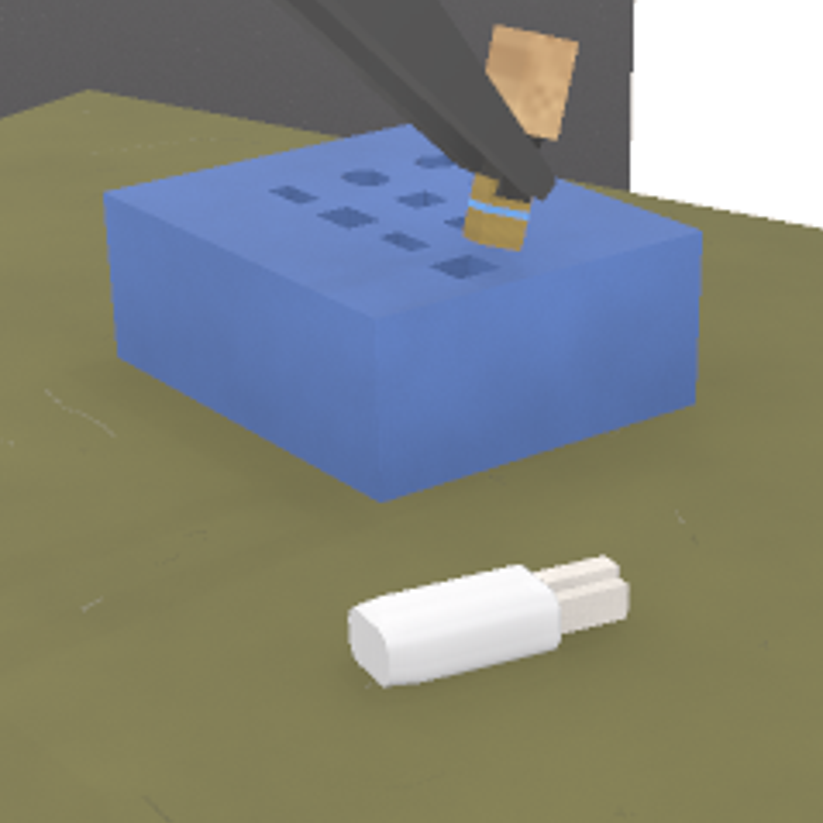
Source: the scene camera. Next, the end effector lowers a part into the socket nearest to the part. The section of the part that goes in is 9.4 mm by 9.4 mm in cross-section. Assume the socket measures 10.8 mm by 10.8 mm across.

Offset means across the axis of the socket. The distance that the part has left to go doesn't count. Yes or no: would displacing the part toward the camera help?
Yes
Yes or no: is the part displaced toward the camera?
No
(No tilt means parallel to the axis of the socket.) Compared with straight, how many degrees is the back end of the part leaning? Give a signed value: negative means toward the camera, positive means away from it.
+13.9°
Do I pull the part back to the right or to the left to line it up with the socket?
left
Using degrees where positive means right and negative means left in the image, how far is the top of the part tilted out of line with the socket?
12.7°
